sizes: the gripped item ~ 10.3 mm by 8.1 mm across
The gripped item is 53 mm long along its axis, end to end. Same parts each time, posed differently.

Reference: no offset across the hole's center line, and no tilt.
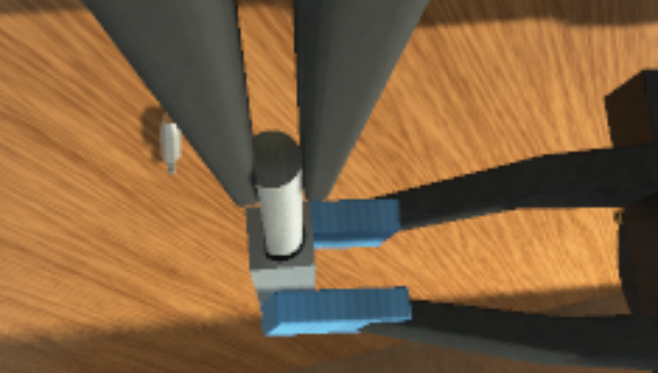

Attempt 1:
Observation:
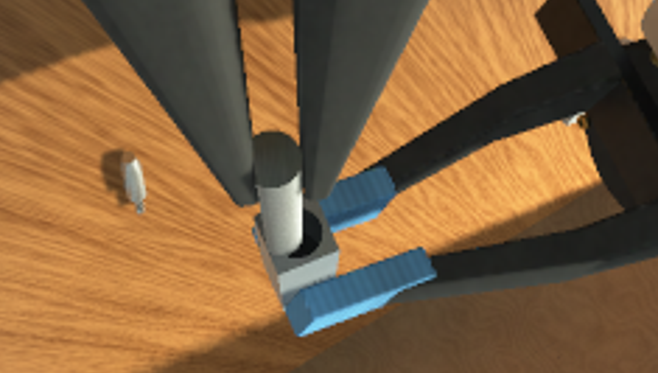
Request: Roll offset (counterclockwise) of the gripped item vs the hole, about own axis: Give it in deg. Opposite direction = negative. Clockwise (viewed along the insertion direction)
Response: -18
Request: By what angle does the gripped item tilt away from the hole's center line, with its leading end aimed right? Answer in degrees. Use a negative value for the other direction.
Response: 0
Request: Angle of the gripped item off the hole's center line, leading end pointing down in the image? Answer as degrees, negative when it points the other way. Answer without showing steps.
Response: 0
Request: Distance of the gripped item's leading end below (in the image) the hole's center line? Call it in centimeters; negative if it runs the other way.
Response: 0.00
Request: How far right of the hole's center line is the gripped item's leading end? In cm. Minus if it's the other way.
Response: -0.36
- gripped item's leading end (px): [279, 233]
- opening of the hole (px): [296, 232]
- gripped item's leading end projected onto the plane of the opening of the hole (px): [279, 233]

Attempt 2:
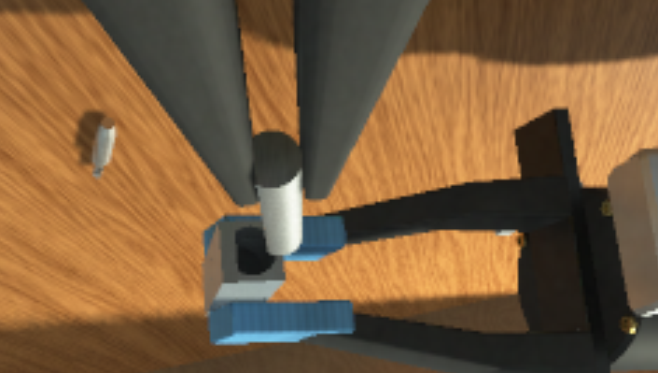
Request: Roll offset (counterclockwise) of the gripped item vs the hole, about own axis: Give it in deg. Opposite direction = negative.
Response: 0
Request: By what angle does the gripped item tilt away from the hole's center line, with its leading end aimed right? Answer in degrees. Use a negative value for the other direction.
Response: 10
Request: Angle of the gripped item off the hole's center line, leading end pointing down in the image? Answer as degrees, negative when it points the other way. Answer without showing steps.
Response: 0
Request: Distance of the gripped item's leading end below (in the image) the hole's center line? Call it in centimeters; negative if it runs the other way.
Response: -0.15
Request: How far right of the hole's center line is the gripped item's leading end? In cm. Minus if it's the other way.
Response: 0.47
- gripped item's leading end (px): [279, 233]
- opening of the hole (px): [251, 250]
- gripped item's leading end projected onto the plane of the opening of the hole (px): [271, 244]

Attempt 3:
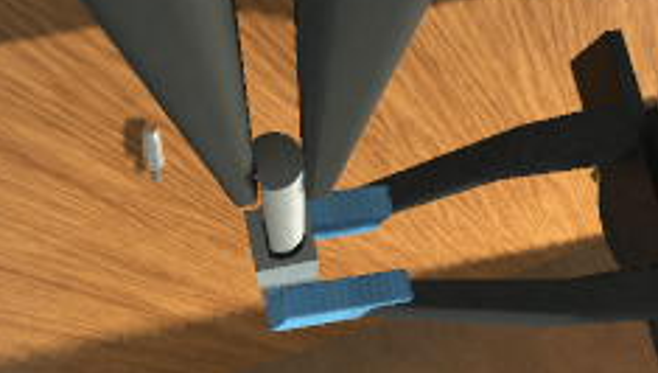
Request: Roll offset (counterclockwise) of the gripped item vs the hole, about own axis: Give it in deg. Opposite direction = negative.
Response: 0
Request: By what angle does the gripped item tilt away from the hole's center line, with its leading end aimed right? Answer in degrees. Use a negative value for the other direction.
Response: 0
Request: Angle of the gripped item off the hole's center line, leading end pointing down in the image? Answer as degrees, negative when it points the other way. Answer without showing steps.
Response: 0
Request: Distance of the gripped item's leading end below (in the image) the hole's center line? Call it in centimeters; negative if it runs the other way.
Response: 0.04
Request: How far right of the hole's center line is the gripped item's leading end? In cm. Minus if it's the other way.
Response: 0.01
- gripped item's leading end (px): [280, 229]
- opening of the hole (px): [280, 235]
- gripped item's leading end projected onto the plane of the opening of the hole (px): [281, 236]

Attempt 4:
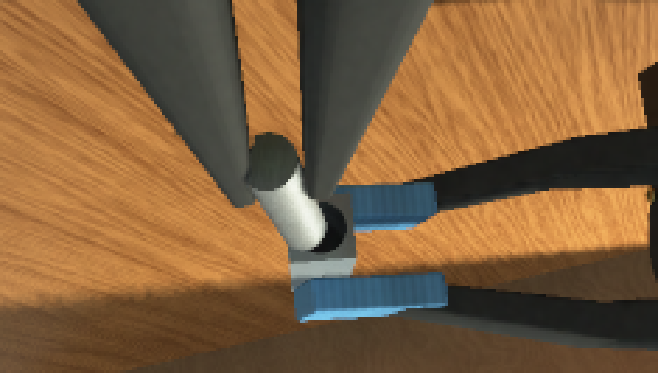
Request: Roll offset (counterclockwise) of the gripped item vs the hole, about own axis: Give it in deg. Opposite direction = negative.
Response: -13
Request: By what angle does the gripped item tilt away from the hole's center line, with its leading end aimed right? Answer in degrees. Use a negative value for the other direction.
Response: 7
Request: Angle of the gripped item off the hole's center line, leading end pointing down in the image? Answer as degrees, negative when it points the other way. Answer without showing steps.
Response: 2
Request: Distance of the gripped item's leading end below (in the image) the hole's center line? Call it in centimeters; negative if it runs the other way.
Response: 0.00
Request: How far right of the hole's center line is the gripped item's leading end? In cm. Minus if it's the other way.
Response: -0.39
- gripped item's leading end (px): [302, 227]
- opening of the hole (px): [320, 227]
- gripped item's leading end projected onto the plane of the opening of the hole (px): [302, 228]

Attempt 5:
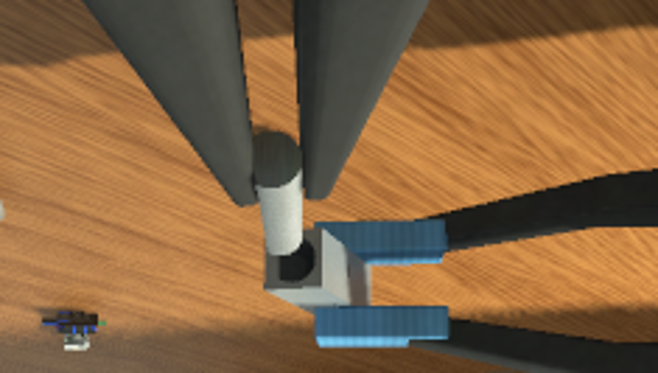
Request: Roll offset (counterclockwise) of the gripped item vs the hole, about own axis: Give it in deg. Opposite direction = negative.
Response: 4
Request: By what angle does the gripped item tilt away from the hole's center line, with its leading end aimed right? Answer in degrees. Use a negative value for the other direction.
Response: -17
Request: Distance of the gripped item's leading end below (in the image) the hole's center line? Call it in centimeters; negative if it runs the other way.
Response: -0.12
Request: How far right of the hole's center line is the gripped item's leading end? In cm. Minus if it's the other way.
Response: 0.40
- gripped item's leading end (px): [279, 233]
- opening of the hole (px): [292, 258]
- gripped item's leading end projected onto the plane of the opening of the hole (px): [308, 252]

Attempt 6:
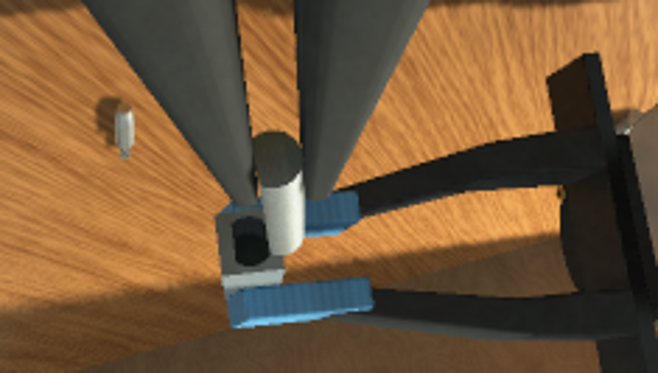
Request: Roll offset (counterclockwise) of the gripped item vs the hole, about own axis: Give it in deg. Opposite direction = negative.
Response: 2
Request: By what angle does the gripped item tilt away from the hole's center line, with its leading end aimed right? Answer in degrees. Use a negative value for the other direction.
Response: 4
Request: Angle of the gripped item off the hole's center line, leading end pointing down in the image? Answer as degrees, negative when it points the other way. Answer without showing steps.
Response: 4
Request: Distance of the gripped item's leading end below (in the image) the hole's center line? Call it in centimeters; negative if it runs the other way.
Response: -0.04
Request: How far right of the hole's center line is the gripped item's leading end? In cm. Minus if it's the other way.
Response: 0.68
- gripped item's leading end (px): [280, 233]
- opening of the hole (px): [249, 241]
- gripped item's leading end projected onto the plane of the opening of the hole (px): [278, 239]

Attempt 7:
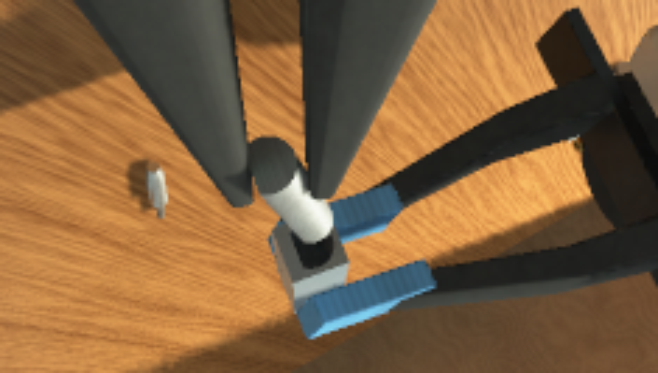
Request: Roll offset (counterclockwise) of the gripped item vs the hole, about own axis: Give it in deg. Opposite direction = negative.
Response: -2
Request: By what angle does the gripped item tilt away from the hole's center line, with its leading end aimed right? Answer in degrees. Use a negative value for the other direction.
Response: 8
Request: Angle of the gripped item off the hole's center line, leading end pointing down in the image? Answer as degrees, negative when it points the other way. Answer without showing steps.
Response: -4
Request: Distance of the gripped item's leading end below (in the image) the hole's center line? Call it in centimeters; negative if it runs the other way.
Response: -0.05
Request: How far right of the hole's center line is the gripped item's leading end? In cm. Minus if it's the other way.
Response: -0.02
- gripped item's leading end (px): [309, 220]
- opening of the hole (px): [310, 245]
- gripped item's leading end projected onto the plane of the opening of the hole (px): [309, 243]
